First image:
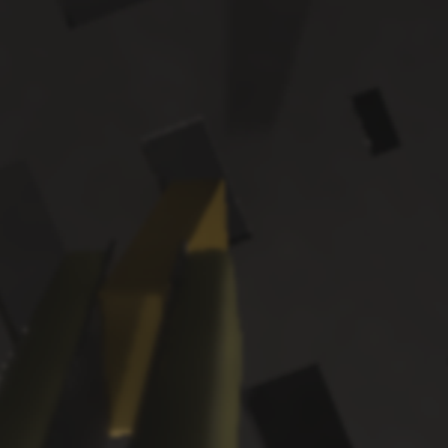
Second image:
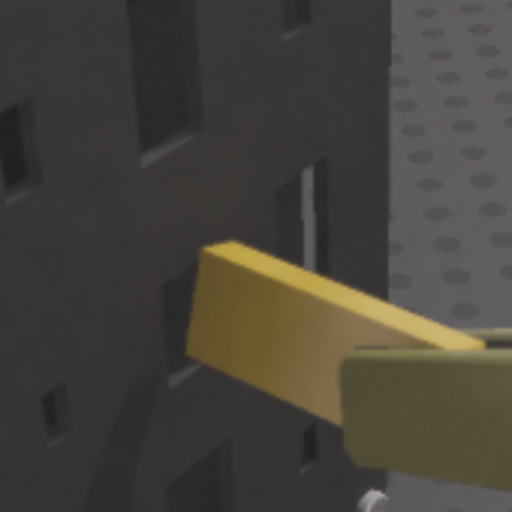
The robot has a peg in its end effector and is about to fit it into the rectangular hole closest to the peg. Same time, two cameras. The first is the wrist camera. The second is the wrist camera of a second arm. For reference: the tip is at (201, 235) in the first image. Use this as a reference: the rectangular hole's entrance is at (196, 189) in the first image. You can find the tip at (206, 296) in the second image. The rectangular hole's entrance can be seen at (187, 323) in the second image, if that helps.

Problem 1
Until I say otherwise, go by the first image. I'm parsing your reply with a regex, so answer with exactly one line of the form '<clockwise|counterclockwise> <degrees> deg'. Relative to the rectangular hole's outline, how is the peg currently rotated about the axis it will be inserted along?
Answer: clockwise 19.8 deg
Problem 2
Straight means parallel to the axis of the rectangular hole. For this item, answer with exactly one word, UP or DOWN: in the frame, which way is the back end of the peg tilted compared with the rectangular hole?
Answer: DOWN
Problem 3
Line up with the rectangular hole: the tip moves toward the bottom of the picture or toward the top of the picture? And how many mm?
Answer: up, 4.9 mm
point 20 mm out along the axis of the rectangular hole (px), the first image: (164, 235)
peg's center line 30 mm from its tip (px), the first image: (152, 332)
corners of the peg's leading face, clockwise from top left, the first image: (176, 182), (220, 181), (226, 287), (182, 288)
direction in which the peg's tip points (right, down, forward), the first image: [-0.02, -0.20, 0.98]
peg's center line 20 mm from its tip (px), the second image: (334, 352)
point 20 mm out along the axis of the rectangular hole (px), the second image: (310, 384)
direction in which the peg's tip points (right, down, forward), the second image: [-0.72, -0.34, 0.60]
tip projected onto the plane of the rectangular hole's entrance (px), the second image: (189, 288)
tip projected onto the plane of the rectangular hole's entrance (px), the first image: (205, 228)
